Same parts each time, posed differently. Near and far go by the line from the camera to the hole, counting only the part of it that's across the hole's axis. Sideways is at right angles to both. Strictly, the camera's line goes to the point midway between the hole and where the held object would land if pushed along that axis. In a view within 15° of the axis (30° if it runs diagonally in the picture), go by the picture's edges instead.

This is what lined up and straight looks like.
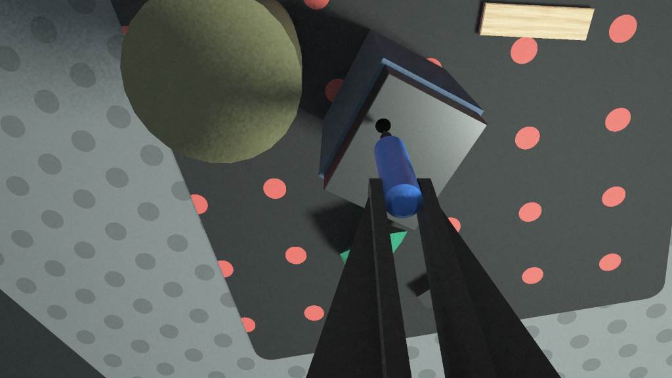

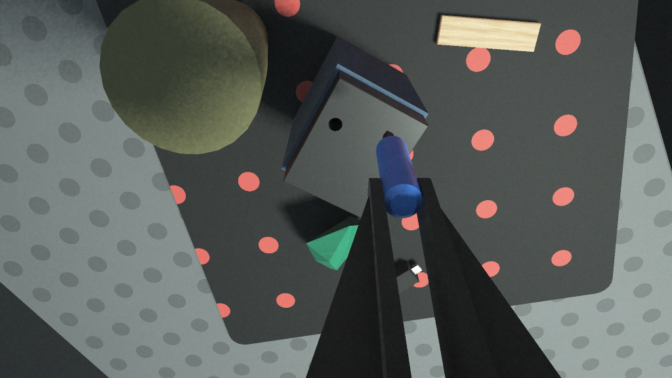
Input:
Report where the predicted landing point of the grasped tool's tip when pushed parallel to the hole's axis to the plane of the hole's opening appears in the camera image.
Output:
(380, 109)
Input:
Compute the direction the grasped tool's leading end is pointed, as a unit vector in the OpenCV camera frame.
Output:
[0.02, -0.45, 0.89]

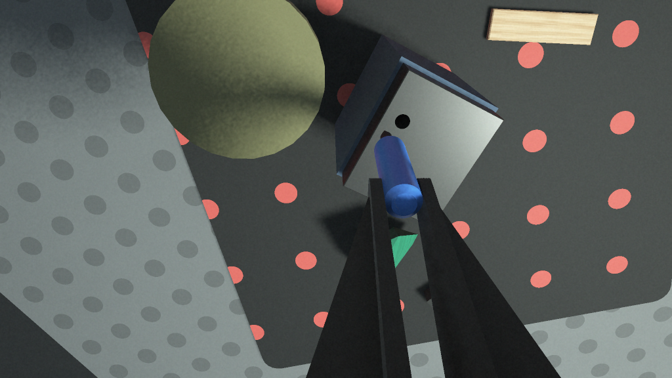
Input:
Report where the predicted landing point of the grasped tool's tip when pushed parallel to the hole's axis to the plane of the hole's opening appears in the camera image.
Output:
(381, 122)
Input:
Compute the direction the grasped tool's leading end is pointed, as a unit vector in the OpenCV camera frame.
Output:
[0.00, -0.45, 0.89]

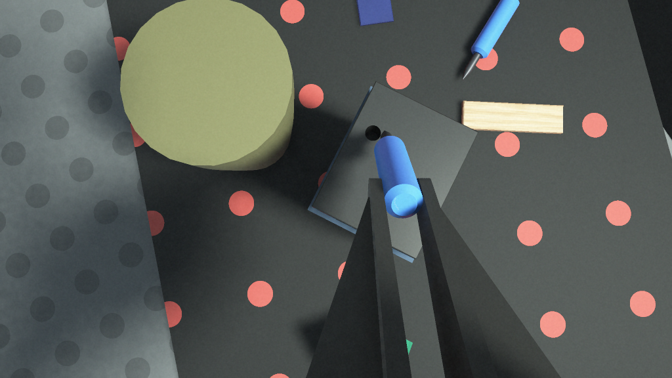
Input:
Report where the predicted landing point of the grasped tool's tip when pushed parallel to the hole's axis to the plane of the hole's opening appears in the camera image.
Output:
(383, 133)
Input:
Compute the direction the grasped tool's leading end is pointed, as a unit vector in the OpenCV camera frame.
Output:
[0.00, -0.45, 0.89]

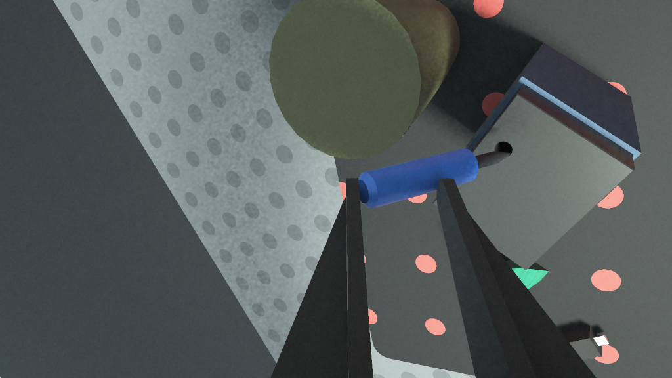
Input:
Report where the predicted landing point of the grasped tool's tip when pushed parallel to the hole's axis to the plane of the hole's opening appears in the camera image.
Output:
(514, 143)
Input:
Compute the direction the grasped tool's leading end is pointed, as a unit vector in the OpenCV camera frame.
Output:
[0.88, -0.22, 0.42]

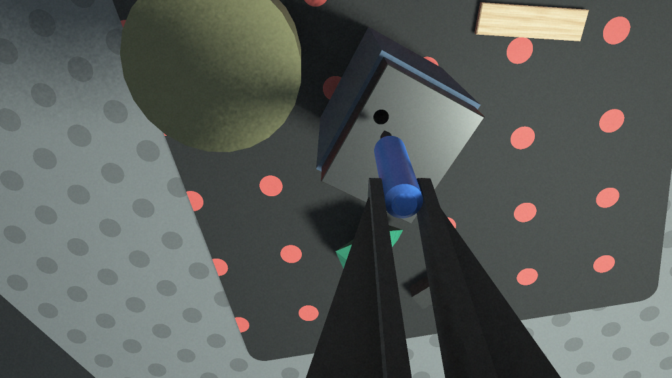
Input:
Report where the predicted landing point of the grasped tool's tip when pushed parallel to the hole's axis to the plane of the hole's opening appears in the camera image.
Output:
(382, 124)
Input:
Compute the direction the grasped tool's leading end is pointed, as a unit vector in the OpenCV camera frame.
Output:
[0.00, -0.45, 0.89]

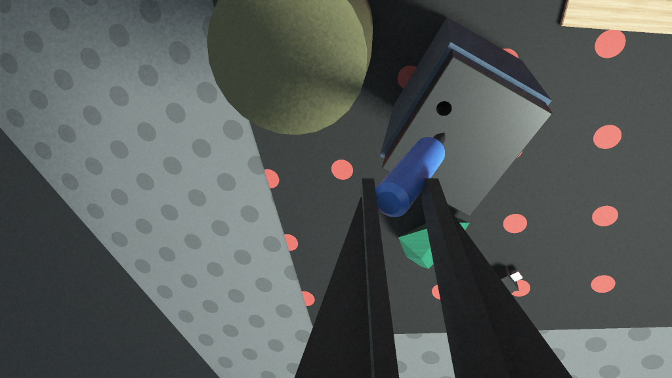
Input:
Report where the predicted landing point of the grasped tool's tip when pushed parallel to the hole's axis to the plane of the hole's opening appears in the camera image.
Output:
(443, 117)
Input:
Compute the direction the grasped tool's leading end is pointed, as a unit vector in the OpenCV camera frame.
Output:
[0.45, -0.42, 0.79]

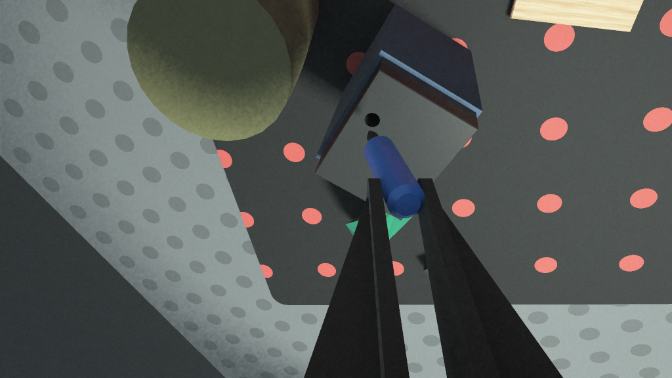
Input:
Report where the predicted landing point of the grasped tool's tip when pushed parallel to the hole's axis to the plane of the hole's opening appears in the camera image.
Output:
(372, 120)
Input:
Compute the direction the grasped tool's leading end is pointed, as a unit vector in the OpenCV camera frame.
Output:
[-0.12, -0.45, 0.88]
